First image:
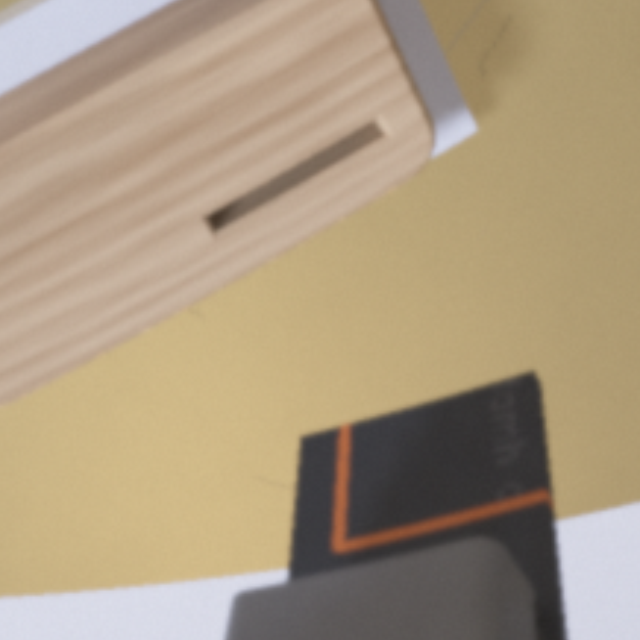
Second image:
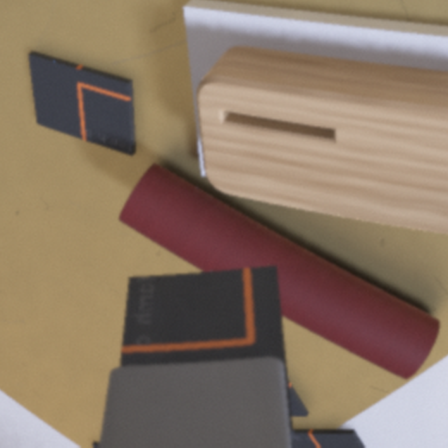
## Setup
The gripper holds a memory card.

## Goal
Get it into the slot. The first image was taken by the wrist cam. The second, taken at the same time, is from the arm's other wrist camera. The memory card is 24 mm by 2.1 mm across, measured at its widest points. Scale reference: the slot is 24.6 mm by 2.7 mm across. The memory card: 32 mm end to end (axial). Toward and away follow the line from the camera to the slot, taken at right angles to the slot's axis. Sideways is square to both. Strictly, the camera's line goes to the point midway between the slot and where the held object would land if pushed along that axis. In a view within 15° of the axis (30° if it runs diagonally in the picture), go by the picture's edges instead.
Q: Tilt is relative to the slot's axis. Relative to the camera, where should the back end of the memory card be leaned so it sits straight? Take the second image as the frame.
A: Away from the camera
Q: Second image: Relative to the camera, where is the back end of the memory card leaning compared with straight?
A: Toward the camera
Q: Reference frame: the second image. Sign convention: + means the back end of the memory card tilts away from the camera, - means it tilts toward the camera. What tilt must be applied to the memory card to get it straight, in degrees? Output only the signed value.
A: +11
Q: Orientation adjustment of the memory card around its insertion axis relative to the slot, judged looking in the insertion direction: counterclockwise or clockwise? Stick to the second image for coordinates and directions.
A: clockwise
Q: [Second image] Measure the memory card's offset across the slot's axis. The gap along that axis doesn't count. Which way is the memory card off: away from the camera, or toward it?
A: toward
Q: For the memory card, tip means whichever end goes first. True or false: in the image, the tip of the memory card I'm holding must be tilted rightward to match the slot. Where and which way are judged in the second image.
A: True
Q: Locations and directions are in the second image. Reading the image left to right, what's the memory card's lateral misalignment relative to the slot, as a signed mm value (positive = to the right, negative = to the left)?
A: +2.9 mm
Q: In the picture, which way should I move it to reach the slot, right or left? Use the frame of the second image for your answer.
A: left
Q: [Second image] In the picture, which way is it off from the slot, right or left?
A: right
